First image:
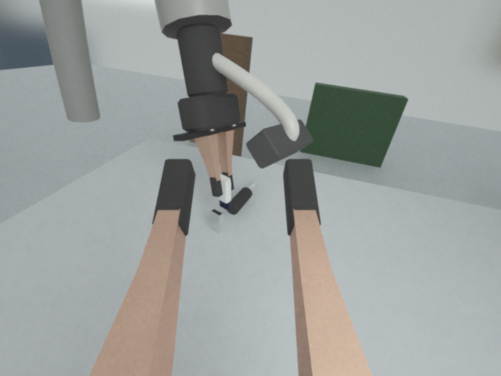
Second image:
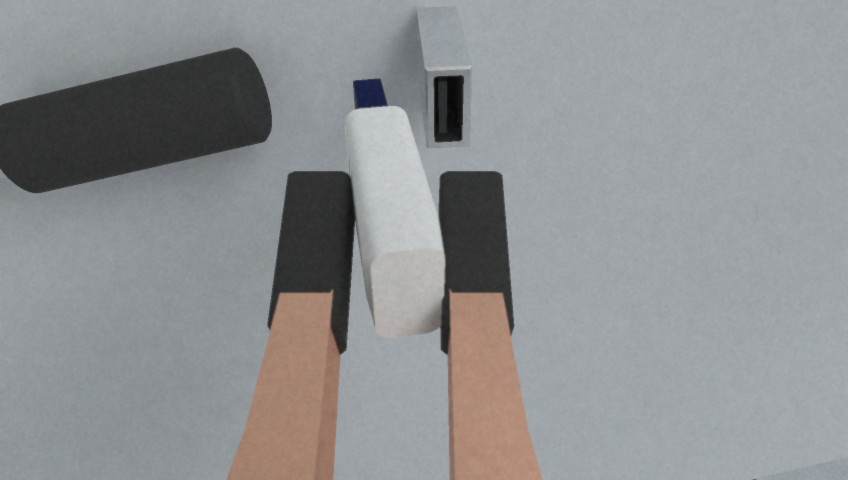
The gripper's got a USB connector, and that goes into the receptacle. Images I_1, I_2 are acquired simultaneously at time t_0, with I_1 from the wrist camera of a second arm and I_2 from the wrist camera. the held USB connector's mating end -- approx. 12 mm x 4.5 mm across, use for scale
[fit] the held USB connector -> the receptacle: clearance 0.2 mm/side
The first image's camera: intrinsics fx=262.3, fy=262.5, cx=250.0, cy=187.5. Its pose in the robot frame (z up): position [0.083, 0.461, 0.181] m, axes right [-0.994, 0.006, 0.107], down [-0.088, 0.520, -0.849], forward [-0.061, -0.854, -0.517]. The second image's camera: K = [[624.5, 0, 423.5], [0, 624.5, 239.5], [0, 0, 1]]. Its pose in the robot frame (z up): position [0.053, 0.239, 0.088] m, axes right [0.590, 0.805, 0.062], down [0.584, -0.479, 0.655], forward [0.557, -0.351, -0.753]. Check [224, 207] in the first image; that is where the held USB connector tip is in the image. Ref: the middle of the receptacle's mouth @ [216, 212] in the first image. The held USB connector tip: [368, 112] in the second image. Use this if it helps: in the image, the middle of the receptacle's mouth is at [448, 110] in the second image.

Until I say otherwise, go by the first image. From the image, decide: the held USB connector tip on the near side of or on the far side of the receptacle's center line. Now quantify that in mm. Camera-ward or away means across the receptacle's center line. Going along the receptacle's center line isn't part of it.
Far side, 10.0 mm
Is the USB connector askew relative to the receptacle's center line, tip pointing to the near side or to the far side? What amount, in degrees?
Far side, 5 degrees
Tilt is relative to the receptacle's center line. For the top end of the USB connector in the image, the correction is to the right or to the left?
right
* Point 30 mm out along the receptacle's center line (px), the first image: [217, 190]
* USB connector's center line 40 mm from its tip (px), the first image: [223, 179]
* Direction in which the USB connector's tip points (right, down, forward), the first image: [-0.04, 0.80, 0.59]
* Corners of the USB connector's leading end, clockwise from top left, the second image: [352, 79], [380, 77], [383, 142], [357, 144]
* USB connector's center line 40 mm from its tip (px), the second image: [405, 281]
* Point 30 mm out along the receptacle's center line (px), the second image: [469, 225]
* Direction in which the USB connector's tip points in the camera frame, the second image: [-0.17, -0.65, 0.74]
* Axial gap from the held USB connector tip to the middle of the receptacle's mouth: 0.4 mm
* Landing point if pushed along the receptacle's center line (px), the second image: [368, 111]
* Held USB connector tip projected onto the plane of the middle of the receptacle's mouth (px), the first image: [224, 207]
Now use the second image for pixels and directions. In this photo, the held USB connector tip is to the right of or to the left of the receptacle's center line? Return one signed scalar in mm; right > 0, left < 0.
-13.2
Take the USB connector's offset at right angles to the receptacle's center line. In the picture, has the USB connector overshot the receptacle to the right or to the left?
It has overshot to the left.
